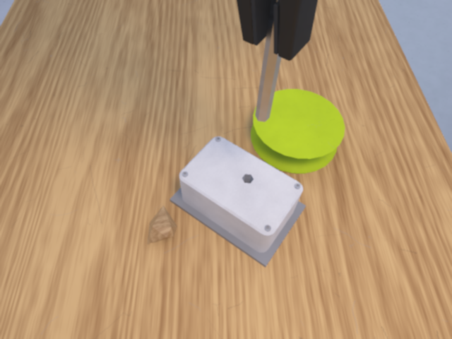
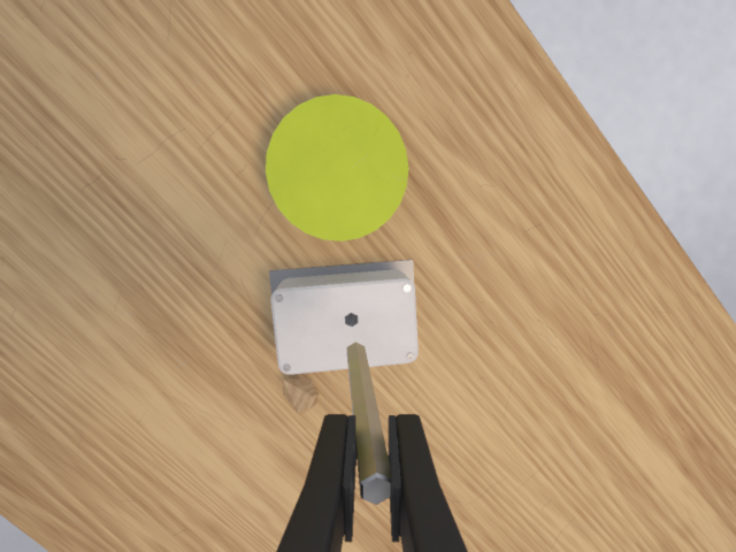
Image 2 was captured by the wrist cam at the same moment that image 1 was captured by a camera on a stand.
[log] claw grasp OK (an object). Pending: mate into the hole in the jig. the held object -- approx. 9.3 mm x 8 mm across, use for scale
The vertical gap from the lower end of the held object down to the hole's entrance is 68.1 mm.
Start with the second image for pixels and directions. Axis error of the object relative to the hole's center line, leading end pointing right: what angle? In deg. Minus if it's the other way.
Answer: -1
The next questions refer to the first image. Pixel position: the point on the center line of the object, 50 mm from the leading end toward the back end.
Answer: (272, 56)
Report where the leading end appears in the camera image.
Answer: (262, 117)
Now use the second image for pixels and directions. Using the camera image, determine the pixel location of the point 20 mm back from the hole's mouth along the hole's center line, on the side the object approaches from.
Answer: (352, 329)
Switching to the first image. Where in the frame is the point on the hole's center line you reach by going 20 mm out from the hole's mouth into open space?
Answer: (250, 164)
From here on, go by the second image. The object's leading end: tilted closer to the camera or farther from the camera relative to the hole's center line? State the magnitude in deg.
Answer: closer, 3 degrees
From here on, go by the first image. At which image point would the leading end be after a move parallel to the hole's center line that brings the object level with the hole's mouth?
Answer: (252, 174)
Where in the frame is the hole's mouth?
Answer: (247, 178)
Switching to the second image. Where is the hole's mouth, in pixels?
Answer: (351, 319)
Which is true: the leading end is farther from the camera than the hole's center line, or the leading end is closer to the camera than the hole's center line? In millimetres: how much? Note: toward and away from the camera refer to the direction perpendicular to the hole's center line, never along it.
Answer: closer, 5.6 mm
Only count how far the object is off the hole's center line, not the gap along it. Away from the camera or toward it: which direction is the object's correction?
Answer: Away from the camera.
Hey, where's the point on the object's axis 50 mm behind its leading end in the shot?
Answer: (365, 412)
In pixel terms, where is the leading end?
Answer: (355, 350)
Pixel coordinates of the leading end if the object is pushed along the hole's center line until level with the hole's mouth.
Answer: (351, 311)
